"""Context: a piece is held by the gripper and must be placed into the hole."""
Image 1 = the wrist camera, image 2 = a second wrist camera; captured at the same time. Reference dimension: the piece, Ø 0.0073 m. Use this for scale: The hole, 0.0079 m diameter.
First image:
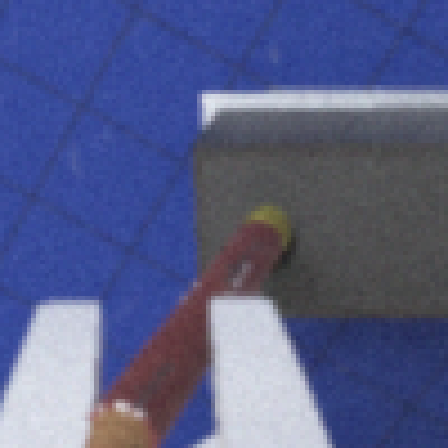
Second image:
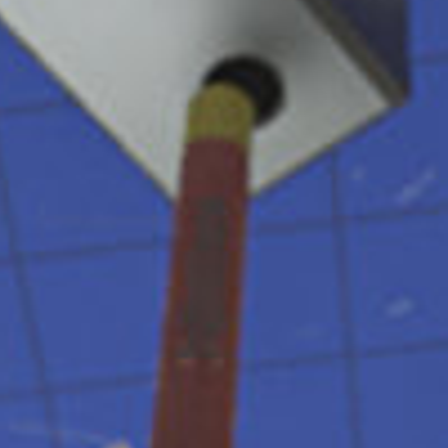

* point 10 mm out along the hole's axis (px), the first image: [263, 263]
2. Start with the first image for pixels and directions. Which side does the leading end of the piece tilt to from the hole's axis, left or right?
right
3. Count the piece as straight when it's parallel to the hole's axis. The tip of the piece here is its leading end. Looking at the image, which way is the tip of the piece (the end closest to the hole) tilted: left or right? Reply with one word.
right
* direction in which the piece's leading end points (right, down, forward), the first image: [0.24, -0.23, 0.94]
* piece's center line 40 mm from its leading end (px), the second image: [197, 373]
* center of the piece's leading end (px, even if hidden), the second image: [220, 108]
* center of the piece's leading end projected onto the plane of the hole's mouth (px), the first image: [269, 227]
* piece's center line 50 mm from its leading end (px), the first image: [200, 325]
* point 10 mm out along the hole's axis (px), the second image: [236, 143]
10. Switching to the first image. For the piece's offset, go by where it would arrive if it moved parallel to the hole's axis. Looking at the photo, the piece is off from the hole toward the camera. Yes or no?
Yes
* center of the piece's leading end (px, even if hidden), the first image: [269, 227]
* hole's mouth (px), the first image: [269, 245]
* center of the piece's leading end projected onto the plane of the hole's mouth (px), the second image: [220, 106]
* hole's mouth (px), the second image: [243, 93]
